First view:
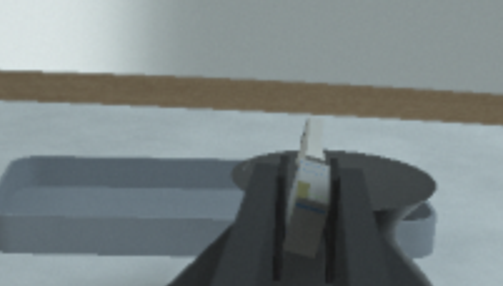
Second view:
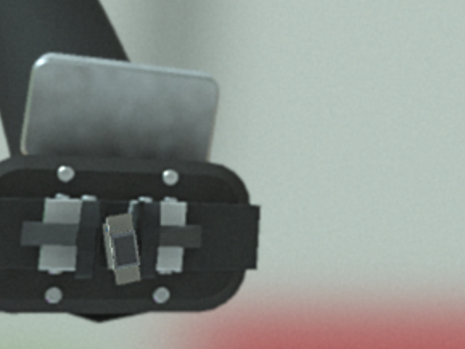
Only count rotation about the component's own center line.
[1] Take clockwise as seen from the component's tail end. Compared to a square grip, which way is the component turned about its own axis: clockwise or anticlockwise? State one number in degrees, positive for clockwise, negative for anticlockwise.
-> 13
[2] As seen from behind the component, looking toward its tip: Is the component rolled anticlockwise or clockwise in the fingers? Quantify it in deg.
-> 13° clockwise
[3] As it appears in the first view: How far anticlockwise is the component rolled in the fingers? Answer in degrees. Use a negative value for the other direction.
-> -13
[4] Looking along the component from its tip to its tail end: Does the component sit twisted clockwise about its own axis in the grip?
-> No
